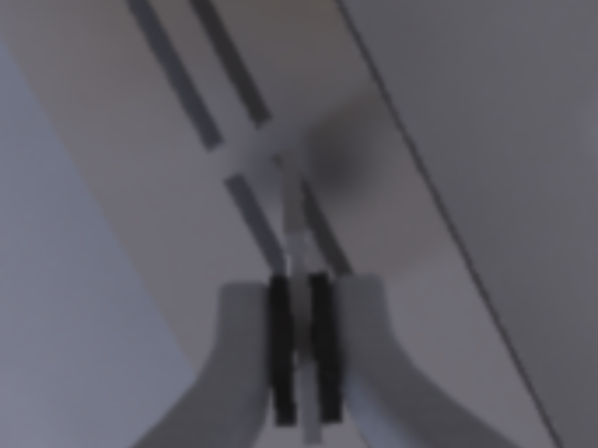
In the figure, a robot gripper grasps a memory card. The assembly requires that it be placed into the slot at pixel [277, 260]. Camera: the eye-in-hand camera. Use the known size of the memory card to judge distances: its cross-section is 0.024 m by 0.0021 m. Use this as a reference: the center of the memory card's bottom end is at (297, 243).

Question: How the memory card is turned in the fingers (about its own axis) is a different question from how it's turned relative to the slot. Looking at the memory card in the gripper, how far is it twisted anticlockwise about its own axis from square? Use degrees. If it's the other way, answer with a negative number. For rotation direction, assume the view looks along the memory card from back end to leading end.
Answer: 1

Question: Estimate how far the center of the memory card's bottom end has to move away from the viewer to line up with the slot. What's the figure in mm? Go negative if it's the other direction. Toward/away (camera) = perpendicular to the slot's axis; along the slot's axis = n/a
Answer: 3

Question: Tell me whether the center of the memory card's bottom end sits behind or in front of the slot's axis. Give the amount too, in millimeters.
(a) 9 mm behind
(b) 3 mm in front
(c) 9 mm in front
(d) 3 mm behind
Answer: b

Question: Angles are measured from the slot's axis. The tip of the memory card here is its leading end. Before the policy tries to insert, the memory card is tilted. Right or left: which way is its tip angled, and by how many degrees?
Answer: Left, 2 degrees

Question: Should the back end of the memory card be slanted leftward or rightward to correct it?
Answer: It should be slanted leftward.

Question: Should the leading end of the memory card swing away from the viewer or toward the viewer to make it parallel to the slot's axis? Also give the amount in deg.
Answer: toward, 1°

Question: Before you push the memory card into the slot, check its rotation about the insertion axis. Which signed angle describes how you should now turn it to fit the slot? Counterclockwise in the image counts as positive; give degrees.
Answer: +22°

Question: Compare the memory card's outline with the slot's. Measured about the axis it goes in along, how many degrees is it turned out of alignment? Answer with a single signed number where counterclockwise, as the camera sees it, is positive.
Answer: -22 degrees
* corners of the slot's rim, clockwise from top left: (222, 181), (241, 171), (330, 337), (312, 345)
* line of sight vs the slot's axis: 20°
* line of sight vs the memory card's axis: 19°
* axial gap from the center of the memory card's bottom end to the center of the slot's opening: 2 mm
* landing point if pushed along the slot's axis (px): (297, 237)
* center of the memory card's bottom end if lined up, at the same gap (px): (277, 266)
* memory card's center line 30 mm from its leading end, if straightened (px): (294, 339)
